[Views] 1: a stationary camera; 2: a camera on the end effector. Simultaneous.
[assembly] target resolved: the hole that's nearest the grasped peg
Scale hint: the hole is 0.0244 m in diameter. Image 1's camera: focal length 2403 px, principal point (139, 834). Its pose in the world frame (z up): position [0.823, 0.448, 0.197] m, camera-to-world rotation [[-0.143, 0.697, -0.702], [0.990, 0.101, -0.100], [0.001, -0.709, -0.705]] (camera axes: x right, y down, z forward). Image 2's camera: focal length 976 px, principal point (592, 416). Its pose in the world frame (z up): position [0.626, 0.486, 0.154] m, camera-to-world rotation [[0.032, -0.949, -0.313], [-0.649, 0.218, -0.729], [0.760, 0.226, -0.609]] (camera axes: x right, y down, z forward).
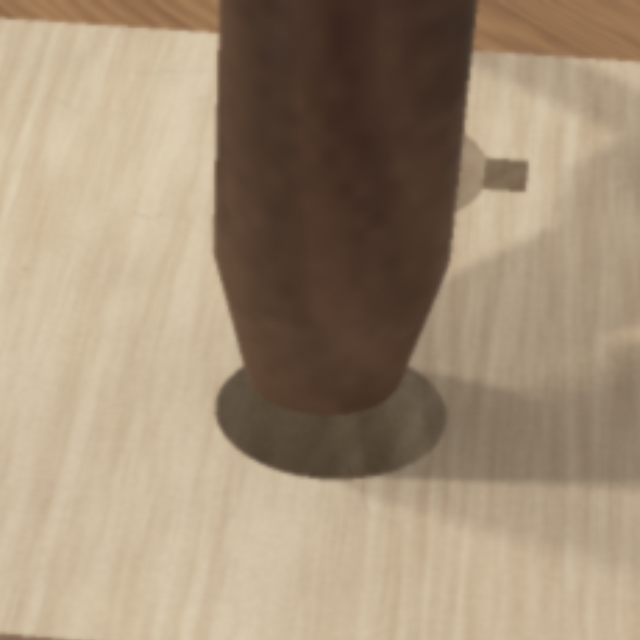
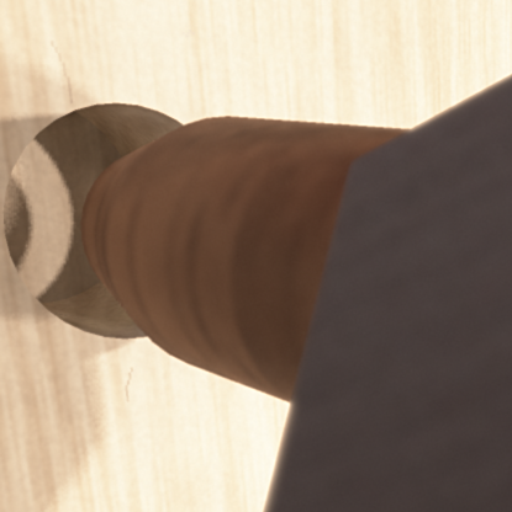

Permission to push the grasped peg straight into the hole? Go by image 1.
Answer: No. Move the grasped peg 1 mm right. Then slide it straight in.
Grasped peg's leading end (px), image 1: (323, 369)
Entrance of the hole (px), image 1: (330, 410)
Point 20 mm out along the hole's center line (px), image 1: (342, 242)
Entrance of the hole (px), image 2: (131, 224)
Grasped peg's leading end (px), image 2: (163, 230)
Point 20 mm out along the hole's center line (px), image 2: (233, 247)
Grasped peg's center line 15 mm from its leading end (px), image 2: (242, 248)
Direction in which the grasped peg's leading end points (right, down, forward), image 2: [-0.76, -0.23, 0.61]
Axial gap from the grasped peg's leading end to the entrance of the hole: 5 mm
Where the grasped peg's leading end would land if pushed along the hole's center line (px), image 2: (140, 225)
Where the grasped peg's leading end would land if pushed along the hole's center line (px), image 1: (321, 408)
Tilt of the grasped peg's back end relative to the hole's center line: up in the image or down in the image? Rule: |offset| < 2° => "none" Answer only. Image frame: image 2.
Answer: none
